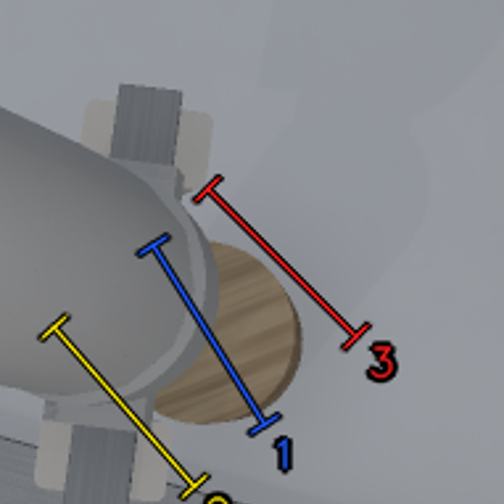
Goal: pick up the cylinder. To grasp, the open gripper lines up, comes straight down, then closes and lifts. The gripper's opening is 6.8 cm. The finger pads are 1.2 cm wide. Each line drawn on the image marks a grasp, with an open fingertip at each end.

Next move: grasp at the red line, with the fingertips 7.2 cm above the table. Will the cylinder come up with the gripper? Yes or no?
No
